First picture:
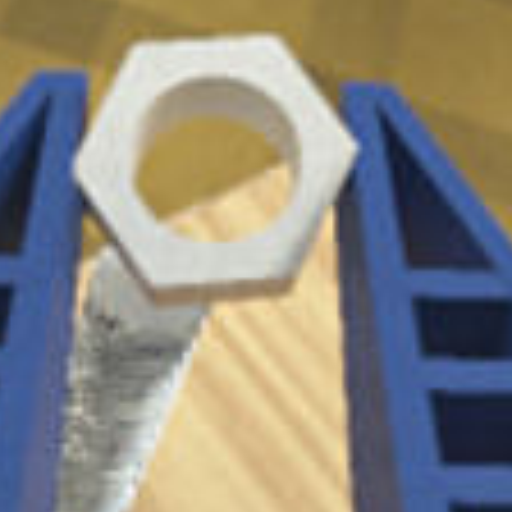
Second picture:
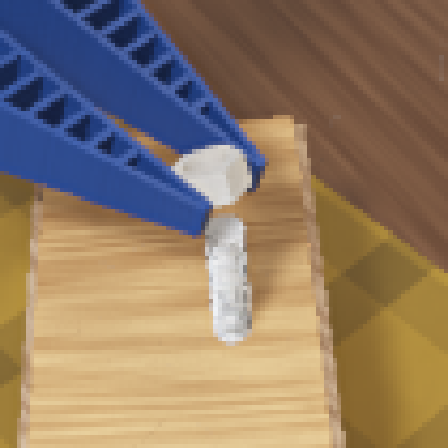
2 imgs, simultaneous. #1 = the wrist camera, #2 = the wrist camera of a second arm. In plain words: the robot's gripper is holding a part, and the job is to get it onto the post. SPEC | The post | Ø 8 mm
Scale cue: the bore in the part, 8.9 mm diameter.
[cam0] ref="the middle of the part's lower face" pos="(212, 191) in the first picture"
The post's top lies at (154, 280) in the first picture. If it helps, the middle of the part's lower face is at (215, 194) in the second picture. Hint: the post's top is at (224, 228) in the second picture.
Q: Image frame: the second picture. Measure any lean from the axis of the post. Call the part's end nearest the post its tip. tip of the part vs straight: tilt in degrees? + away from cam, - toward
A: -22°
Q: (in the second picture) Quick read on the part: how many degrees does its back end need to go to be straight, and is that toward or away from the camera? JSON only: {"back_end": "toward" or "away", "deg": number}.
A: {"back_end": "toward", "deg": 22}
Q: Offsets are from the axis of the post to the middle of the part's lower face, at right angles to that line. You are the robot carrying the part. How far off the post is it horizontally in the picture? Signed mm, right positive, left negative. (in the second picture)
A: -1.3 mm
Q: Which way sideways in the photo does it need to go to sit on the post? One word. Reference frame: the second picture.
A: right
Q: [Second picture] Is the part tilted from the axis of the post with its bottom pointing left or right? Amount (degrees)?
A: right, 11 degrees
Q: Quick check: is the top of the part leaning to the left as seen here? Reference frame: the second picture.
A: Yes.
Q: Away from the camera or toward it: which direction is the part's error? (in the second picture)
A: Toward the camera.
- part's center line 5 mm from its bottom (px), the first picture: (214, 167)
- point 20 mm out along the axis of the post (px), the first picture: (226, 67)
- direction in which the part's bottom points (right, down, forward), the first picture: [-0.06, 0.24, 0.97]
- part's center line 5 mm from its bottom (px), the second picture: (207, 170)
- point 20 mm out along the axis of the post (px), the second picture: (218, 154)
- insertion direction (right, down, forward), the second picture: [0.08, 0.74, 0.67]
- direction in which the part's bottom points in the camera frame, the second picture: [0.28, 0.91, 0.32]
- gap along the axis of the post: 10.5 mm
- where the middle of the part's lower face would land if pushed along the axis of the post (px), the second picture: (218, 231)
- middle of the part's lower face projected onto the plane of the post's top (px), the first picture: (175, 290)
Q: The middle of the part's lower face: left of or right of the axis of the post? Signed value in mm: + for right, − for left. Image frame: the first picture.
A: +1.4
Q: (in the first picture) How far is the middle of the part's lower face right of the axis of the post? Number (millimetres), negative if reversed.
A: +1.4
